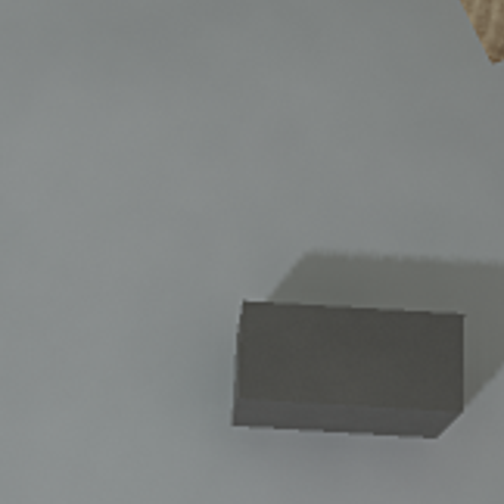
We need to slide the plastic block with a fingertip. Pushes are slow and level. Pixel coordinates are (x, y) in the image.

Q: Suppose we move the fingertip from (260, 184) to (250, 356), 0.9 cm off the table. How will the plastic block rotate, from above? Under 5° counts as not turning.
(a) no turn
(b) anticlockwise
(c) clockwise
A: b
